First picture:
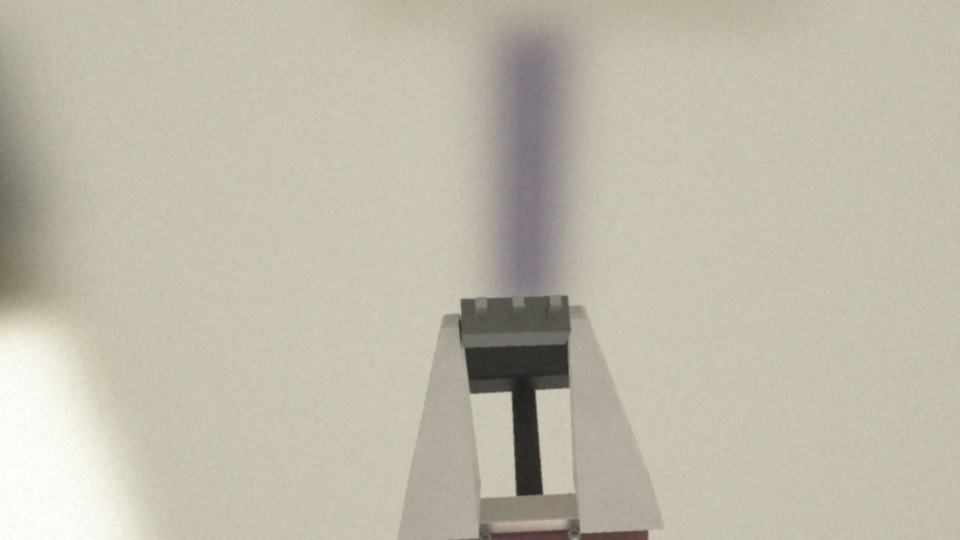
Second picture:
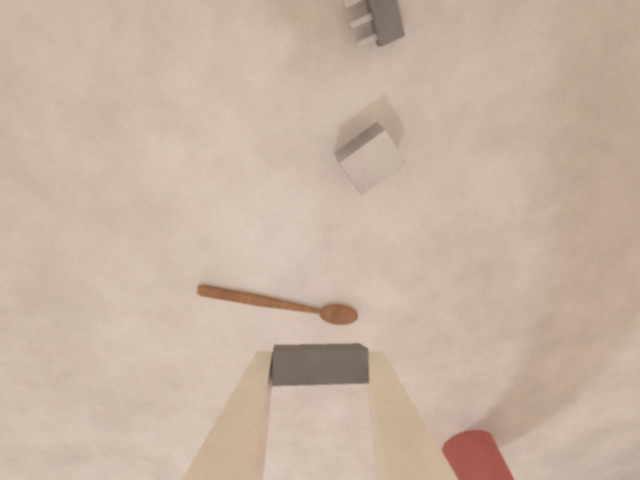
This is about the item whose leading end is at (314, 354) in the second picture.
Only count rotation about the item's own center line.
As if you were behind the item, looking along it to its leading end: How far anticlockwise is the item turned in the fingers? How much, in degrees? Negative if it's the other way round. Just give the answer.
0
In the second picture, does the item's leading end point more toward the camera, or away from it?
Away
